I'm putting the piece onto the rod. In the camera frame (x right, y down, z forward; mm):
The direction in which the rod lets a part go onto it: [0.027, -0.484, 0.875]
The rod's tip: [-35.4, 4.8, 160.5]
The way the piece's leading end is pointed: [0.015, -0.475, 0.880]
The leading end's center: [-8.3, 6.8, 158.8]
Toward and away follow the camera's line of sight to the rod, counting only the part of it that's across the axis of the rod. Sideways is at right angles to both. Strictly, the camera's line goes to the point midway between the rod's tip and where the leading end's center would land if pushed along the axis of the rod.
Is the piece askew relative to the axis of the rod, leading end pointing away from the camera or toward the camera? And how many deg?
away, 1 degree
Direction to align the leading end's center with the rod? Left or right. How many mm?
left, 26.2 mm
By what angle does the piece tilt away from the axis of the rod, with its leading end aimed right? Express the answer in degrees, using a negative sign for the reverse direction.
-1
